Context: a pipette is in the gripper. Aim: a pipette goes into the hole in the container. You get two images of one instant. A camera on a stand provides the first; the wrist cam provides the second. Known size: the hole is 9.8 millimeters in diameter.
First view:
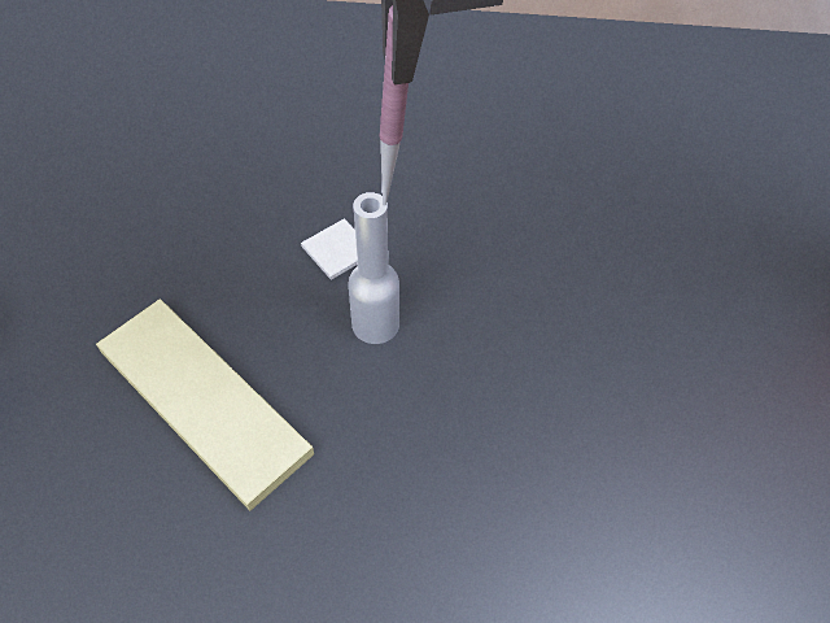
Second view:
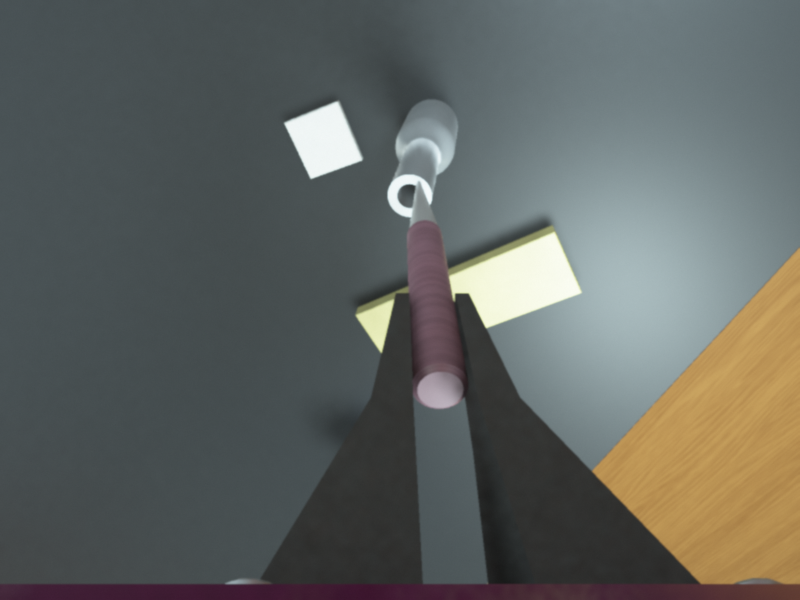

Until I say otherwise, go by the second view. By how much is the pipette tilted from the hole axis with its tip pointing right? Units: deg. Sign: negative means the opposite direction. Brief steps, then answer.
Tip at (418, 182)
50 mm back along its center line: (424, 235)
If it were straight, that would be at (401, 241)
The difference has a component of 19.6 px right
At about 3.5 px/mm, that's 19.6 / 3.5 = 5.6 mm
Its rear end leans asin(5.6 / 50) = 6° that way, so its tip points left
Answer: -6

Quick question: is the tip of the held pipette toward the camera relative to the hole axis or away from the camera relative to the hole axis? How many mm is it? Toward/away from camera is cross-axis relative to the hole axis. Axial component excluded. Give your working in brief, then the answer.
The second view: tip at (418, 182), hole at (409, 196)
The first view: tip at (384, 204), hole at (370, 205)
Let g be the gap along the axis, d the offset away from the second view's camera, and s the offset to the right in the second view
s ≈ 1.8 mm
In the second view it looks -5.6 mm out along the axis: 0.37 g + 0.93 d - 0.01 s = -5.6
In the first view it looks 0.2 mm out along the axis: 0.66 g + 0.04 d - 0.75 s = 0.2
Solving: g = 2.8 mm, d = -7.1 mm
Answer: 7.1 mm toward

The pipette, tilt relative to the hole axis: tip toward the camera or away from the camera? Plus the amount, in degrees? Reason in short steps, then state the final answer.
If it were straight, the pipette would be seen about 20° from end-on
It's seen about 17° from end-on
Its rear end leans 20 - 17 = 3° toward the camera, so its tip points away from the camera
Answer: 3 degrees away
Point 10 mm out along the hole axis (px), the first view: (369, 191)
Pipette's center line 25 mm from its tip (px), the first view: (387, 172)
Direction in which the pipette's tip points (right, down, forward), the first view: [-0.09, 0.45, 0.89]
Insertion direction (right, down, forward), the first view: [-0.02, 0.55, 0.83]
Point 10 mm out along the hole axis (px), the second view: (406, 206)
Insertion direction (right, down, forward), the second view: [0.13, -0.52, 0.84]
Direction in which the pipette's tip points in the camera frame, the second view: [0.00, -0.49, 0.87]
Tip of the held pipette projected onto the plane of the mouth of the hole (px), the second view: (419, 180)
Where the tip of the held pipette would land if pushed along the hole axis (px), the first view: (384, 208)

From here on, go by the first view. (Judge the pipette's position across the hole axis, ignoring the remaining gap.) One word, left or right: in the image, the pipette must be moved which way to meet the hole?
left
